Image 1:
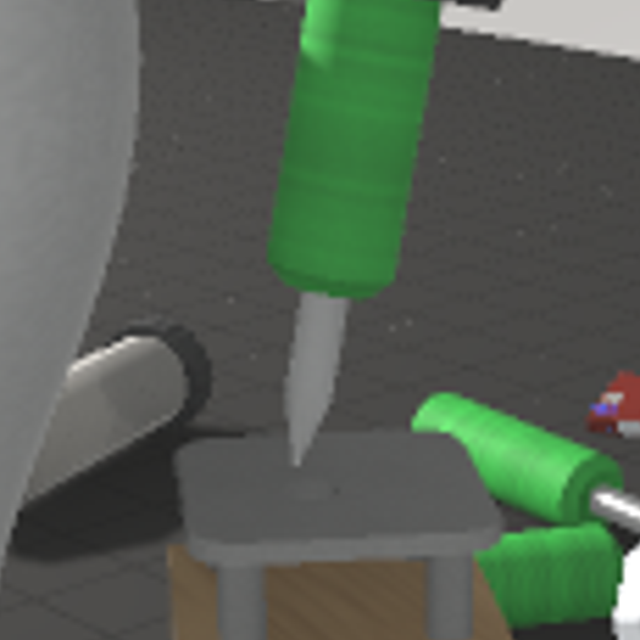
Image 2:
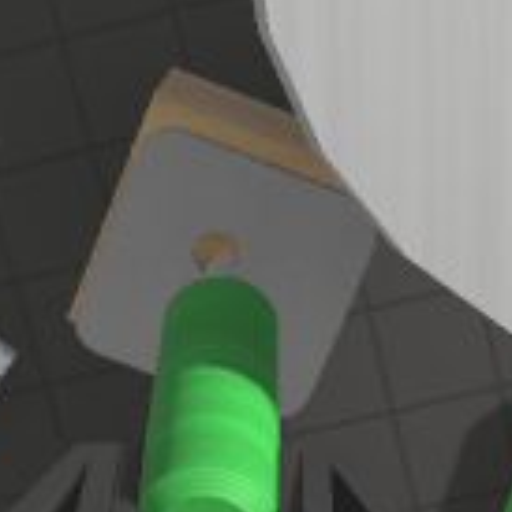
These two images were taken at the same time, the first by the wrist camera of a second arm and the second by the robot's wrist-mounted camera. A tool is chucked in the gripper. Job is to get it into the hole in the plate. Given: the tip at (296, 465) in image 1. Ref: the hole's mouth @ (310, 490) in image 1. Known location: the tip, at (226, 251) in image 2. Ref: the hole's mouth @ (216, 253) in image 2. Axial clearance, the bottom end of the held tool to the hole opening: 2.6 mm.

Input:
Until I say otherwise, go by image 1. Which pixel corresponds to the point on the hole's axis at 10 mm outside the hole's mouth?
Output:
(309, 401)
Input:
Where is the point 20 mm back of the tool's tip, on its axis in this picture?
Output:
(327, 281)
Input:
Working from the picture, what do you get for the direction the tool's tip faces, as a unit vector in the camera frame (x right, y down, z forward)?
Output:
[-0.19, 0.95, 0.24]
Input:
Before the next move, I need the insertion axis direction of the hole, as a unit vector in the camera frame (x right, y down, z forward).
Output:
[-0.02, 0.94, 0.35]
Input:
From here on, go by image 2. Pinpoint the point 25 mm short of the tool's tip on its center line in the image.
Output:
(219, 342)
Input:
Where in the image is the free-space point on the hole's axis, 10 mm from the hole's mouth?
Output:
(212, 271)
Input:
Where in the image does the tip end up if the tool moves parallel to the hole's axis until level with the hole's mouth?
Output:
(226, 247)
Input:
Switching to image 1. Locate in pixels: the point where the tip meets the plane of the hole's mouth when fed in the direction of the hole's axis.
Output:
(296, 488)
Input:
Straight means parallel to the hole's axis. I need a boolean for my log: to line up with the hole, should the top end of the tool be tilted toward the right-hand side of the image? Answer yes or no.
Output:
no
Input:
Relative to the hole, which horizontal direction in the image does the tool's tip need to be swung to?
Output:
Right
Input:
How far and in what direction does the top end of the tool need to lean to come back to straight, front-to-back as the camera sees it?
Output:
6° toward the camera
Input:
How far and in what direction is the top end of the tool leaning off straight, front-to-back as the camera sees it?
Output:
6° away from the camera
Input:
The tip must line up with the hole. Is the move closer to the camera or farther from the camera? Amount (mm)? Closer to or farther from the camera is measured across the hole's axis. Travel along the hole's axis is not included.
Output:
0.8 mm closer
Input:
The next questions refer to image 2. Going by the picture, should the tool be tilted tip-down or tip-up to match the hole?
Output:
tip-down
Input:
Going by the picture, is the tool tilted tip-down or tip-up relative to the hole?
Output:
tip-up
